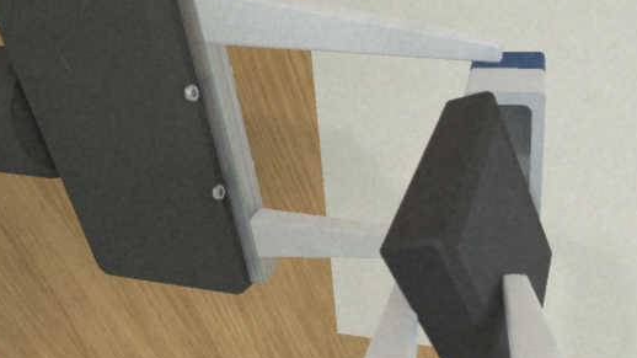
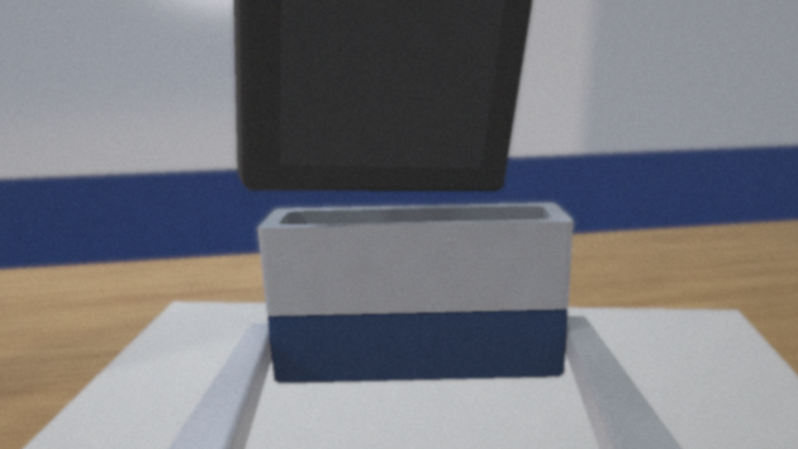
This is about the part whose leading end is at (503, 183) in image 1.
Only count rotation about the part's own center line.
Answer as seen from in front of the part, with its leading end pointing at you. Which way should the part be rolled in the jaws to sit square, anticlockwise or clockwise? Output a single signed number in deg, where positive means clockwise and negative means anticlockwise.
-20
